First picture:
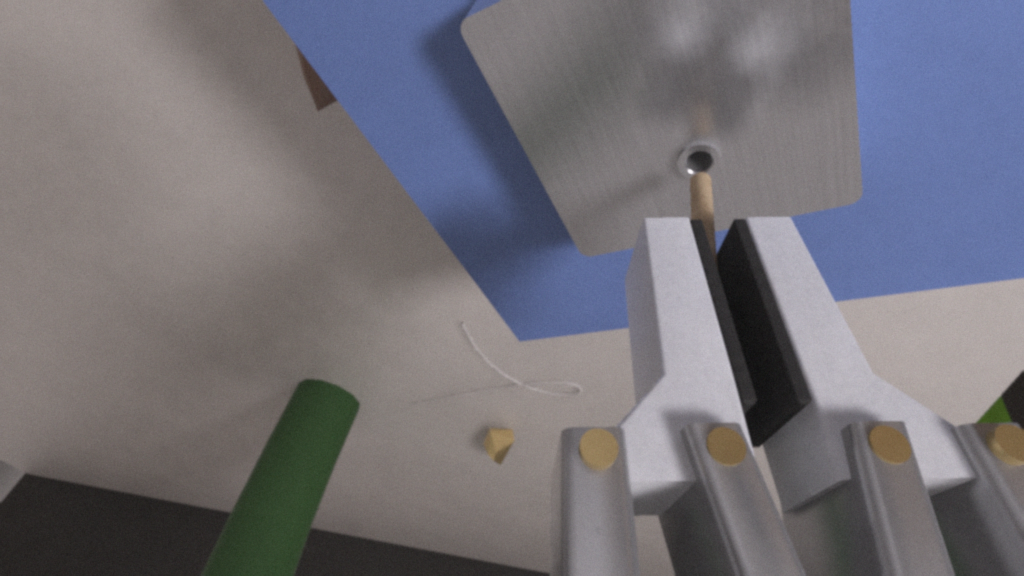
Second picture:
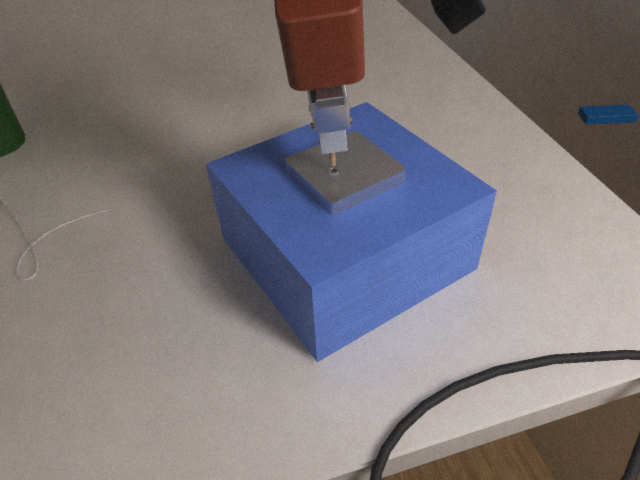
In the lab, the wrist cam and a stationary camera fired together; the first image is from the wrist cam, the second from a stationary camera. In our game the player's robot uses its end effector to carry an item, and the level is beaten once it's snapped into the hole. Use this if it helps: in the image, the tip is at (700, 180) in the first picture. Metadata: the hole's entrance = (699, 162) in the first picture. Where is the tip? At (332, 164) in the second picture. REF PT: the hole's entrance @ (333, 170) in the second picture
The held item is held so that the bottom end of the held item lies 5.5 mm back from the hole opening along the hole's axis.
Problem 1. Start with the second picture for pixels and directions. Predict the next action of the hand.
It's lined up and straight, so slide it straight in.
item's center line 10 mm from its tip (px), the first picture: (702, 213)
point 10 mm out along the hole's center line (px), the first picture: (699, 192)
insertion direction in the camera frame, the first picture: [0.21, -0.74, 0.64]
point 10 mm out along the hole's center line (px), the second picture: (333, 158)
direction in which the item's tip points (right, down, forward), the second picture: [0.07, 0.69, 0.72]
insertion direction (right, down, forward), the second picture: [0.04, 0.71, 0.70]
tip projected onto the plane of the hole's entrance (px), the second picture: (333, 170)
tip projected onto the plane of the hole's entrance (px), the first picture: (700, 164)
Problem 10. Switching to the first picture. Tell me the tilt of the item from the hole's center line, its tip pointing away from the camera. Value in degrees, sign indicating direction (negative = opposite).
-2
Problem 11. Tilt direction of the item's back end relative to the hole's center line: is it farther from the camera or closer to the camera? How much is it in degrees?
2 degrees farther
